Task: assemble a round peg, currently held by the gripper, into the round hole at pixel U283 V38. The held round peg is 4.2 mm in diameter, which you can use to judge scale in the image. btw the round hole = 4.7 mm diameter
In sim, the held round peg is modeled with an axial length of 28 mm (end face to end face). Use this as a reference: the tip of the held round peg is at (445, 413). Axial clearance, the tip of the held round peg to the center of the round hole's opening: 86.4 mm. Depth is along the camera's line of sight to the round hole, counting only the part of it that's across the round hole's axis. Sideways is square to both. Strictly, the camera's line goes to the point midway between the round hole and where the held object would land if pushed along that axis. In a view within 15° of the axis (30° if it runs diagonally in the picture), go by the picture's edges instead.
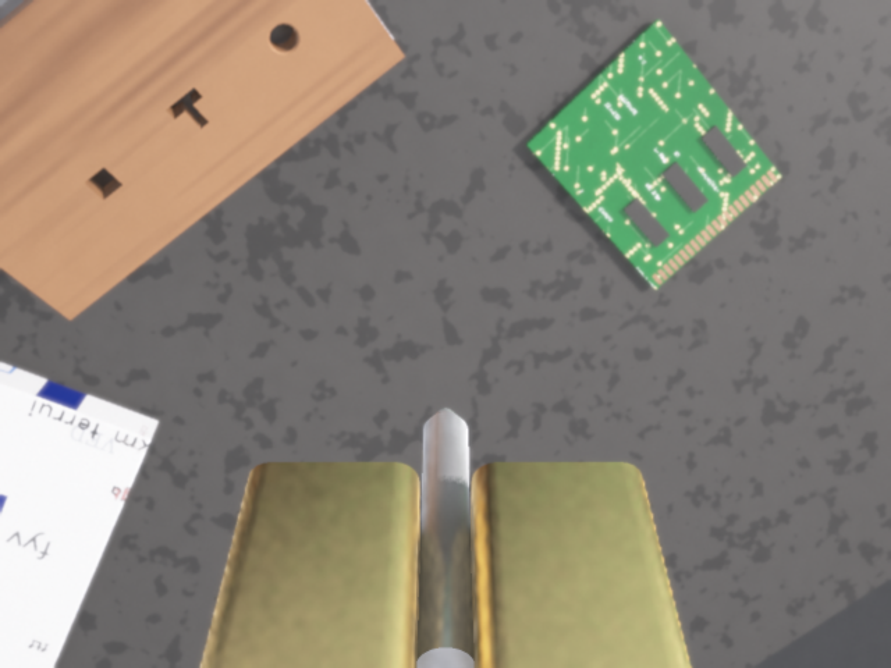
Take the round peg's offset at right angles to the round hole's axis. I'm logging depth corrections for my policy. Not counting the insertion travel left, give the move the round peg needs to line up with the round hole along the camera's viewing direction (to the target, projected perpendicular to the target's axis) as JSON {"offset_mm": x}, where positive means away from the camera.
{"offset_mm": -9.0}
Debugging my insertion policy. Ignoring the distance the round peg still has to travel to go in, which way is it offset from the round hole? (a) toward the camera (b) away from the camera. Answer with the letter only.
b
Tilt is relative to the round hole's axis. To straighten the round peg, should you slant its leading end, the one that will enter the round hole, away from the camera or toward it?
toward
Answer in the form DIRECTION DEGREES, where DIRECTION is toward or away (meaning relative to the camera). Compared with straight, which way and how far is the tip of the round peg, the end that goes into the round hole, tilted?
away 8
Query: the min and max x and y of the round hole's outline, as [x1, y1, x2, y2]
[269, 24, 298, 52]
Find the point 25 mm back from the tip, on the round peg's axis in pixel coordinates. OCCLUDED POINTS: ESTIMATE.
(445, 626)
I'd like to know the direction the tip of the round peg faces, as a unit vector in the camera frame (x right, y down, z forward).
[0.00, -0.57, 0.82]
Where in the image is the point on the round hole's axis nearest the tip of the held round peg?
(454, 328)
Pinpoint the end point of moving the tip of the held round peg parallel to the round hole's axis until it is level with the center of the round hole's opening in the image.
(285, 98)
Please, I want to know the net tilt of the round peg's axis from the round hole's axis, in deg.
19 deg
